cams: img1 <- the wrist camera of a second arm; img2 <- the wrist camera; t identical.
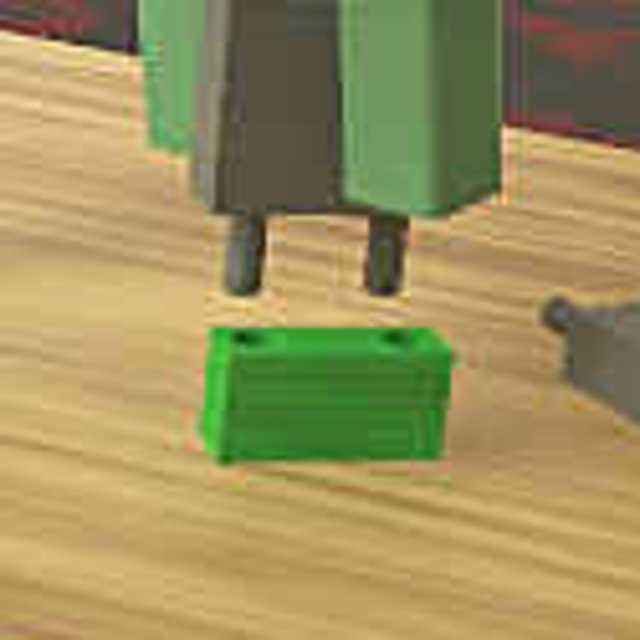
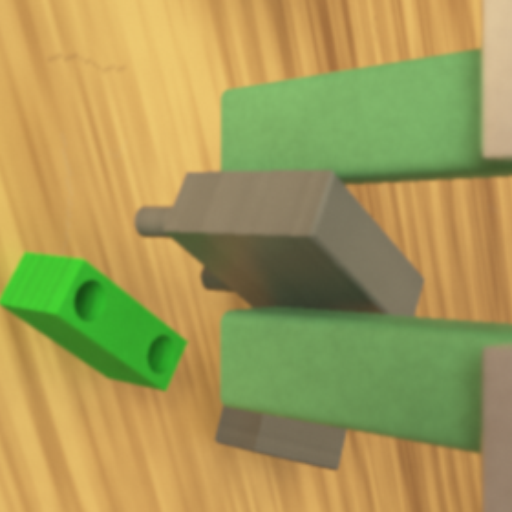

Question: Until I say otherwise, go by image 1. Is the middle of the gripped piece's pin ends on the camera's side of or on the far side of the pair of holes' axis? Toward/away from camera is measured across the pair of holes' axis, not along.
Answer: far side

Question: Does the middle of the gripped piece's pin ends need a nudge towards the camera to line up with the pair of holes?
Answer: yes

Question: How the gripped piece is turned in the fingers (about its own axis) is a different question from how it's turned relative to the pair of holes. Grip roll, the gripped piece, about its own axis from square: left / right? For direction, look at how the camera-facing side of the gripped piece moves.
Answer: left

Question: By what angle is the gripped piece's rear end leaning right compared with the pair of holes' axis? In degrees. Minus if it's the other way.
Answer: -1

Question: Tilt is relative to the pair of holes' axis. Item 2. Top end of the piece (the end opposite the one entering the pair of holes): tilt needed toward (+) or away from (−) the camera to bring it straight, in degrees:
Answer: 3°

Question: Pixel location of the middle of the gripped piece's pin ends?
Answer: (312, 293)

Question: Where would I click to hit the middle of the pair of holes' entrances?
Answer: (333, 339)

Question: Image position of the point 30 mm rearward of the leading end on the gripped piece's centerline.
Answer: (338, 28)

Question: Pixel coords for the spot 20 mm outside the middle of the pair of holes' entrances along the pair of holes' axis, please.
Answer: (354, 158)

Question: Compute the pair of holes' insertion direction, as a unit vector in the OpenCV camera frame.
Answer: [-0.12, 0.93, 0.34]

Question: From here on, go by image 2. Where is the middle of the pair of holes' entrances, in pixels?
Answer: (127, 328)

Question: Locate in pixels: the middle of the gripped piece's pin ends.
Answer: (176, 249)

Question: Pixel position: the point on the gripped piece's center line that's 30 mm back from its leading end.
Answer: (349, 257)

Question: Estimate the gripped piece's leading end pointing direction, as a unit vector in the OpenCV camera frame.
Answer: [-0.81, -0.03, 0.58]

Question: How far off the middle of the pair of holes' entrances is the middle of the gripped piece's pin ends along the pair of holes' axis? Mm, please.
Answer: 0 mm

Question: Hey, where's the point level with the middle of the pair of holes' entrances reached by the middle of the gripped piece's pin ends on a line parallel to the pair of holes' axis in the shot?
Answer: (175, 249)

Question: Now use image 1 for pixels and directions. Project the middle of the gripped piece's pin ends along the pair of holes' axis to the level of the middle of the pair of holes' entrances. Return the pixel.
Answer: (311, 294)

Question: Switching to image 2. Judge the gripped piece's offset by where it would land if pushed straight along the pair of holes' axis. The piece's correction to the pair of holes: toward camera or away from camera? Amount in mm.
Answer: Toward camera, 7 mm.

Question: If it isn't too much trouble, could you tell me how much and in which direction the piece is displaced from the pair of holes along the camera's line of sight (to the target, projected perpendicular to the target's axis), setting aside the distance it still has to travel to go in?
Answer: 7 mm away from the camera
